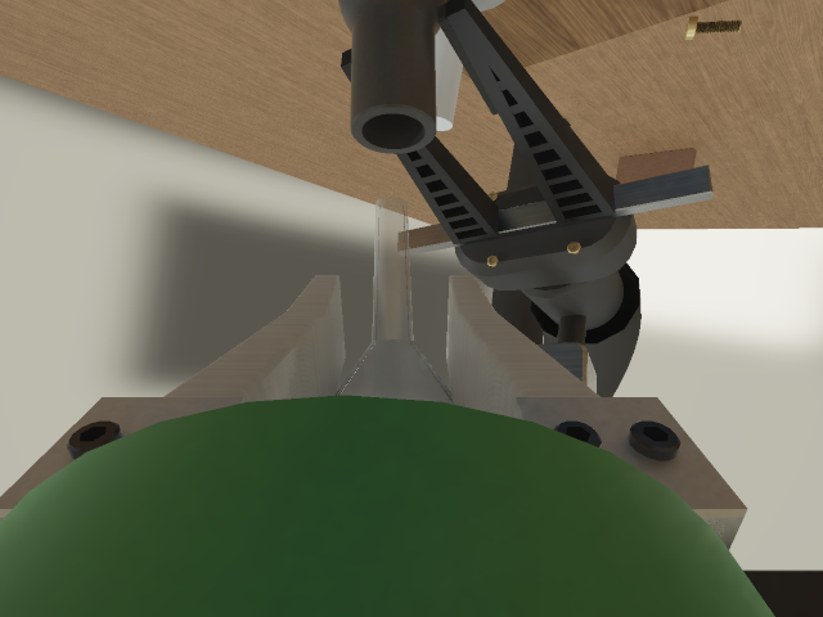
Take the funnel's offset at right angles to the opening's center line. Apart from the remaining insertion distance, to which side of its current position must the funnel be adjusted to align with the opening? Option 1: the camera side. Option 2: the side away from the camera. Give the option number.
1
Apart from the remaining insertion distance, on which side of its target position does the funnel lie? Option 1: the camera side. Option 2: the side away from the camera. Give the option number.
2
